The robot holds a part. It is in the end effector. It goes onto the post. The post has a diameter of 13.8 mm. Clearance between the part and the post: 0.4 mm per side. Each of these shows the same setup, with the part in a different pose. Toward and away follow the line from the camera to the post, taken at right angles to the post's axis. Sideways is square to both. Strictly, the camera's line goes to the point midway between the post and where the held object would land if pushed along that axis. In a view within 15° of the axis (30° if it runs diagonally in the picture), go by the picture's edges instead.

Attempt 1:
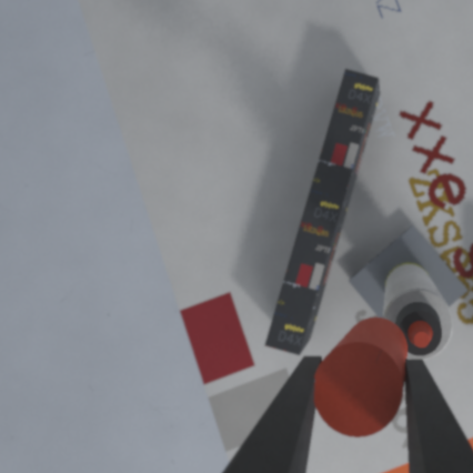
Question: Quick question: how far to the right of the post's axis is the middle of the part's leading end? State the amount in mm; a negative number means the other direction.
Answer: -12.2
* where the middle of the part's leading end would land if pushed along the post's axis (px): (375, 346)
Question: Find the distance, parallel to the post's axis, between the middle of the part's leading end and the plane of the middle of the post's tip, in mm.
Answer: Hard to tell when looking along the axis: roughly 1 to 17 mm. A look from the side would help.

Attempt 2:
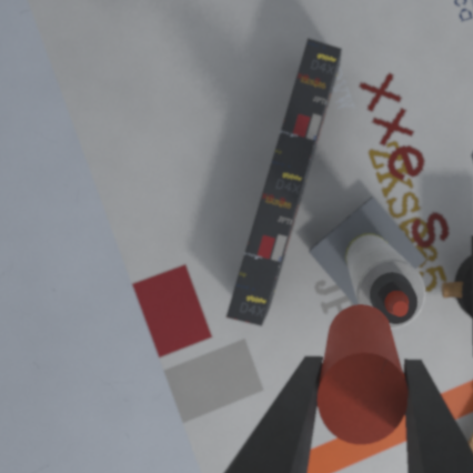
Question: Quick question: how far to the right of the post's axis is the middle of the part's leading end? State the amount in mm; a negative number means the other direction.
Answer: -11.5
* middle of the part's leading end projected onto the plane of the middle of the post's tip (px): (358, 329)
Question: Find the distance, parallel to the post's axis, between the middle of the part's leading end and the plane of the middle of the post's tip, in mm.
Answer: Hard to tell when looking along the axis: roughly 4 to 21 mm. A look from the side would help.

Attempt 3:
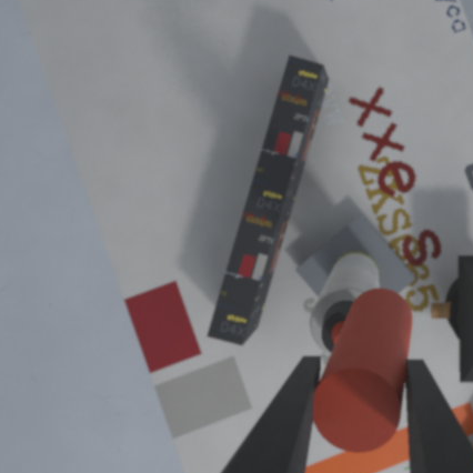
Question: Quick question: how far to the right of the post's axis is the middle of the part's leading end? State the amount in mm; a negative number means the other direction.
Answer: 10.2
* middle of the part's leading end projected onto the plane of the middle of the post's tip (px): (380, 315)
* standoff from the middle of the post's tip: 3.4 mm

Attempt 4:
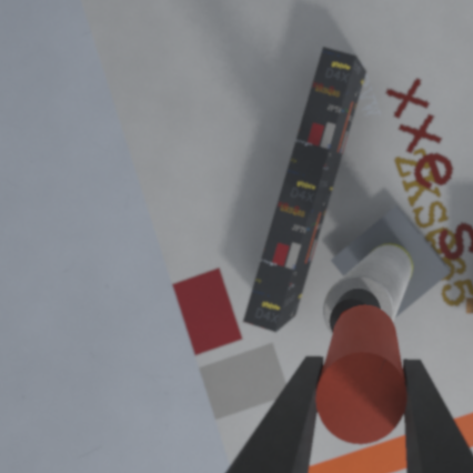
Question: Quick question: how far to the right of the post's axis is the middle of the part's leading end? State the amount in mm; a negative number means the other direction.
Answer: 5.2
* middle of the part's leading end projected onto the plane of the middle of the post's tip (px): (365, 335)
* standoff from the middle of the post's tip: 1.2 mm

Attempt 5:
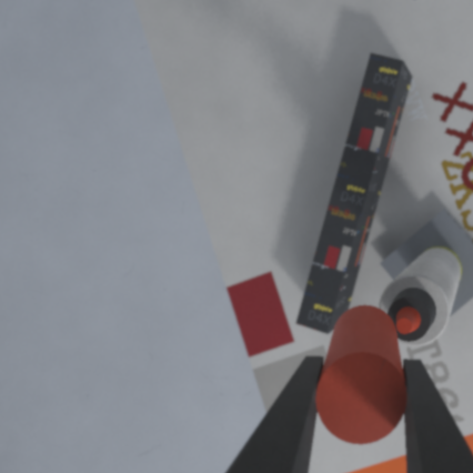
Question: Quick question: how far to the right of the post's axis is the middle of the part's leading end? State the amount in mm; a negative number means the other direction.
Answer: -9.7
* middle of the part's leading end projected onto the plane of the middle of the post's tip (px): (368, 332)
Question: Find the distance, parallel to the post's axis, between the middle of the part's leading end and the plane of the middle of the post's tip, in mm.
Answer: Hard to tell when looking along the axis: roughly 2 to 18 mm. A look from the side would help.

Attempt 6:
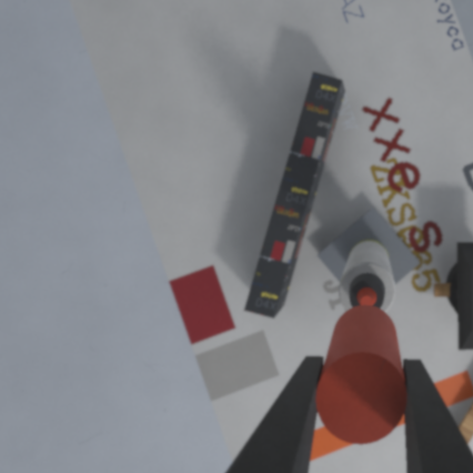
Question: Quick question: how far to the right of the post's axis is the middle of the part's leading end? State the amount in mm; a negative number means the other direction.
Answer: 0.0
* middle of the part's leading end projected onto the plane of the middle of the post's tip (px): (366, 302)
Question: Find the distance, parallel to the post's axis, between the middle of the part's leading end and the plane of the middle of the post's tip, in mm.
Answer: Hard to tell when looking along the axis: roughly 42 to 63 mm. A look from the side would help.

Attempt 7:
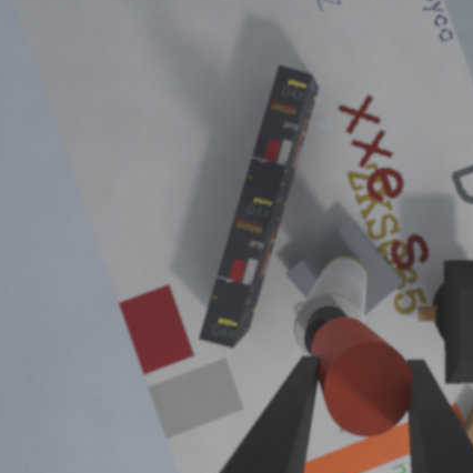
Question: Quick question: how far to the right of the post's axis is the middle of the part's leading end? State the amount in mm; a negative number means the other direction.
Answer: 5.7
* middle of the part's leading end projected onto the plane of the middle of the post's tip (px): (345, 338)
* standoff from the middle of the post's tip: 10.8 mm
